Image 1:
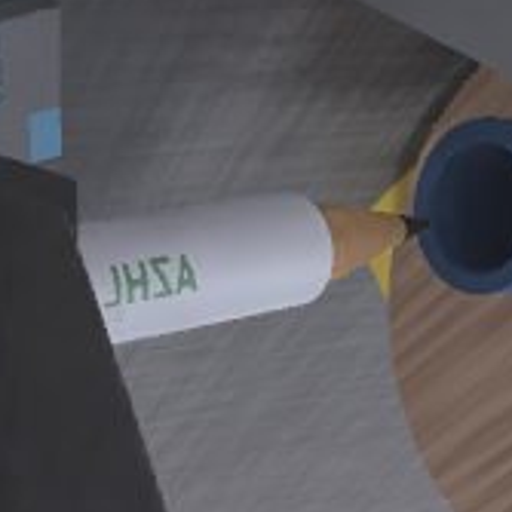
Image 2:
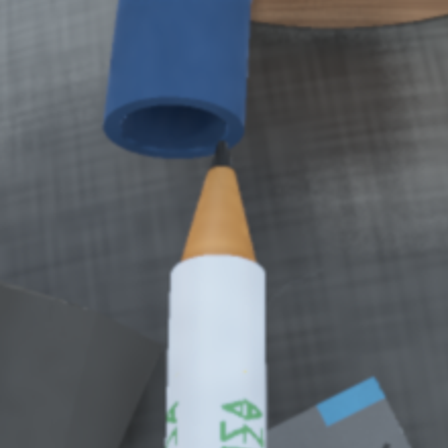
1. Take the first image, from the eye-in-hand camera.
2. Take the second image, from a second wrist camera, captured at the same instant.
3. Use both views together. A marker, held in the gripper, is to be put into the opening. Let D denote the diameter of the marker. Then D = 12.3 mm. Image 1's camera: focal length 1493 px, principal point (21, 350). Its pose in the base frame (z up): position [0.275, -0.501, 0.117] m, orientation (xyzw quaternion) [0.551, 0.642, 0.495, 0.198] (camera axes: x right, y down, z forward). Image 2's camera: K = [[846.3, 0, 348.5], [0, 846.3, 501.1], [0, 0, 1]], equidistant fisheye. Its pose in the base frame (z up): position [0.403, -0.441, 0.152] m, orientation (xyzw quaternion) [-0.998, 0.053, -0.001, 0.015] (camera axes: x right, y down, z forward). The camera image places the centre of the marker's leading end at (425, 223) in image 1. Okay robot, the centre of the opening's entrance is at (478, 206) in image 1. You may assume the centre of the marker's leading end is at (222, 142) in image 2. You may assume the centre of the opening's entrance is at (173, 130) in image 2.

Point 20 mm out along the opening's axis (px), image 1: (342, 205)
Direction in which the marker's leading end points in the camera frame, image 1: [0.83, -0.17, 0.53]
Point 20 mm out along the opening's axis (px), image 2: (165, 263)
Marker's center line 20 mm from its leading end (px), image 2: (218, 268)
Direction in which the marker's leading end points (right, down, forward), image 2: [-0.03, -0.99, 0.16]
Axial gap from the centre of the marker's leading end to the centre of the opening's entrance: 1 mm
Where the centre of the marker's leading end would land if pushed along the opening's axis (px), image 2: (222, 135)
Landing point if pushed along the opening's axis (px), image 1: (433, 223)
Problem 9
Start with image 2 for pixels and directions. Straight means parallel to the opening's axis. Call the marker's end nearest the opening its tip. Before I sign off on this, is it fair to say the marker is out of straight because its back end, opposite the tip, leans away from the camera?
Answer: No
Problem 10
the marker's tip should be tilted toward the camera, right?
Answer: yes
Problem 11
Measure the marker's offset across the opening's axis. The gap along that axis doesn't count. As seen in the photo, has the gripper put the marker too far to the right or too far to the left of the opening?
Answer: It has put it too far to the right.
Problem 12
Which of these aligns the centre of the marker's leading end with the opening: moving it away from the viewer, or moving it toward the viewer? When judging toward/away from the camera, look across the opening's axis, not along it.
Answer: Toward
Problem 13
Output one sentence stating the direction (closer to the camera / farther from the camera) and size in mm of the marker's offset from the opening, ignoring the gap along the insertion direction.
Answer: The marker is 1 mm farther from the camera.
